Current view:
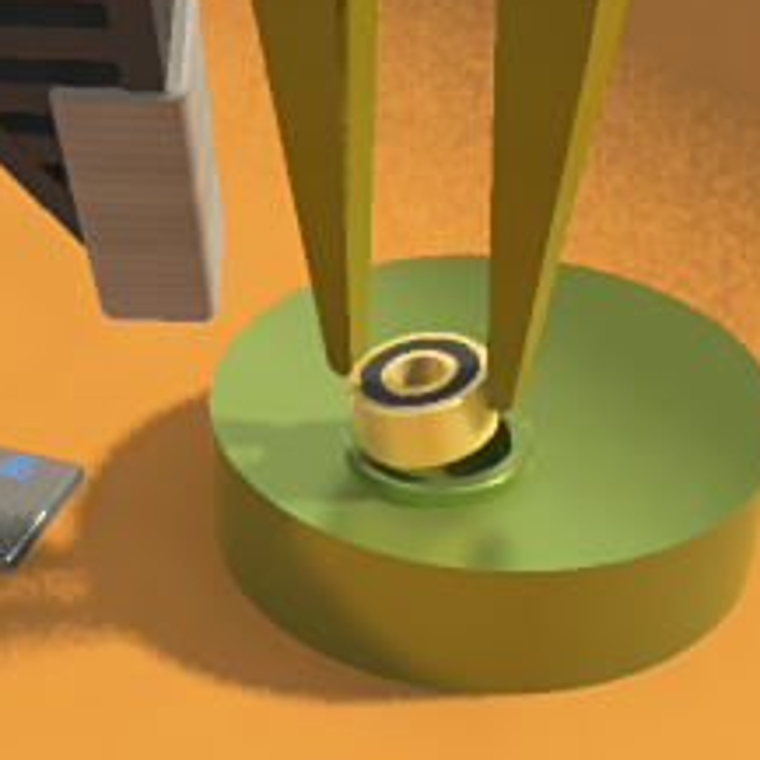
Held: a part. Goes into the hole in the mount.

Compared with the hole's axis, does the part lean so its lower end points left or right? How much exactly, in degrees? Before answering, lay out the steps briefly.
Lower end at (427, 425)
10 mm back along its center line: (418, 371)
If it were straight, that would be at (430, 370)
The difference has a component of 11.8 px left
At about 6.44 px/mm, that's 11.8 / 6.44 = 1.8 mm
Its tail end leans asin(1.8 / 10) = 10° that way, so its lower end points right
Answer: 10° right
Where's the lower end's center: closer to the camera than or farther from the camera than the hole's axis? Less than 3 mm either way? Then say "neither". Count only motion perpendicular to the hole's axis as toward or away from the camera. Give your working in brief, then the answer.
Lower end at (427, 425), hole at (439, 434)
Gap along the axis ≈ 2.8 mm
Pushed straight in, it lands at (426, 440)
Its miss has a component of 6.6 px closer to the camera
Scale that way ≈ 3.53 px/mm
Offset = 6.6 / 3.53 = 1.9 mm
Answer: neither
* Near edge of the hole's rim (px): (436, 476)
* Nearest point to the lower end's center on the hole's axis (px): (440, 419)
